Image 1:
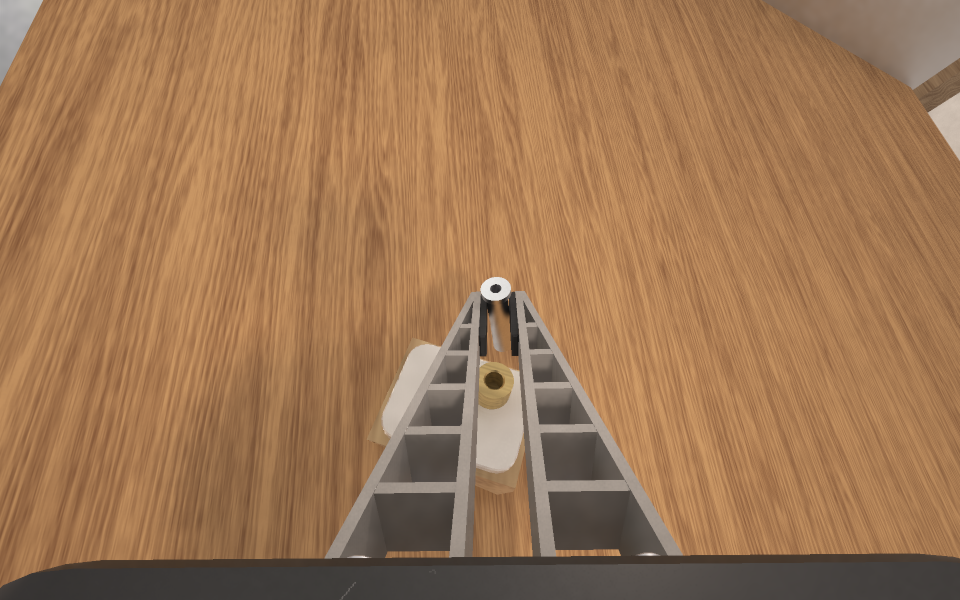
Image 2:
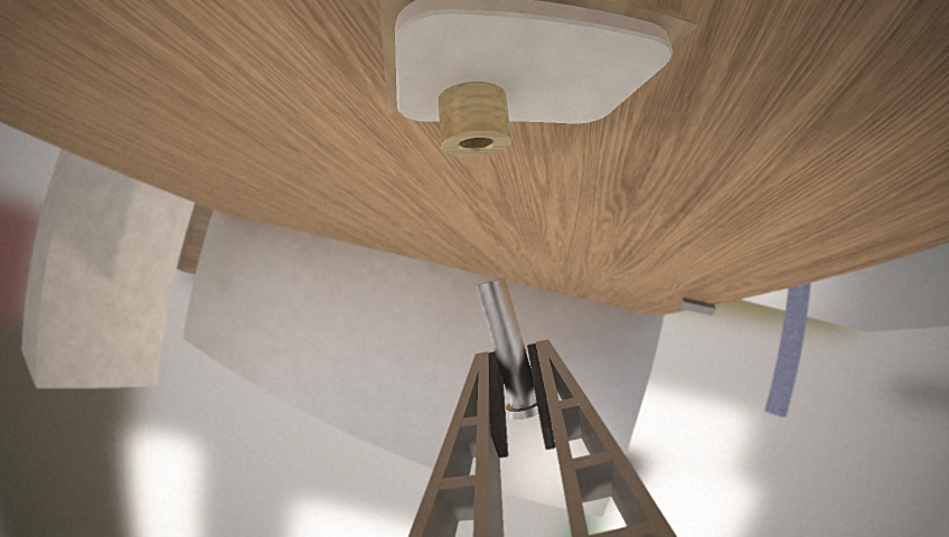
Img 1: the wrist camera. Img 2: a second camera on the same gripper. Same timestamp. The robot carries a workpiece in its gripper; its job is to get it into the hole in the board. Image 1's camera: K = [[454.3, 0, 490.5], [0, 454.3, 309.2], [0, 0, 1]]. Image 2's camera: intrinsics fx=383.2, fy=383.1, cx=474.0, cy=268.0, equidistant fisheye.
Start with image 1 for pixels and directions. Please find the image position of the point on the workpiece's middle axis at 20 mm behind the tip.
[498, 310]
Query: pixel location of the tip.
[502, 343]
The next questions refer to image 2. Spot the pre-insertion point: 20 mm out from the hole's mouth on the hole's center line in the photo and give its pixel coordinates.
[483, 228]
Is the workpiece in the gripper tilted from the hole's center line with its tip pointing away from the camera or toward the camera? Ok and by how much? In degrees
3.1 degrees toward
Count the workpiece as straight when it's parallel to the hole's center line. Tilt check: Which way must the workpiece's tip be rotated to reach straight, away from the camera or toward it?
The tip must be rotated 3.1° away from the camera.
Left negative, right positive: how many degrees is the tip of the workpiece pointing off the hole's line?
-11.3°
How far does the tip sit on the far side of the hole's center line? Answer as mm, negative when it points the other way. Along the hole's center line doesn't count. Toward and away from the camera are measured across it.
-0.2
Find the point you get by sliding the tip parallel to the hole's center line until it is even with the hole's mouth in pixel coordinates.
[478, 144]
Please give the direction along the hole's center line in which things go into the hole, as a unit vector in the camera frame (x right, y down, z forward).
[-0.08, -1.00, 0.05]
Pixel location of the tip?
[490, 281]
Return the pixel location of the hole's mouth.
[476, 144]
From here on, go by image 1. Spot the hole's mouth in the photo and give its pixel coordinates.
[494, 379]
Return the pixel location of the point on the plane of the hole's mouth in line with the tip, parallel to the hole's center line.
[493, 380]
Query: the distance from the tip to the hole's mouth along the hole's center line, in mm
31.8
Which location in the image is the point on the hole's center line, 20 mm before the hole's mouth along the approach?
[500, 358]
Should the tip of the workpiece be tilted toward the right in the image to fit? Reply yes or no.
no
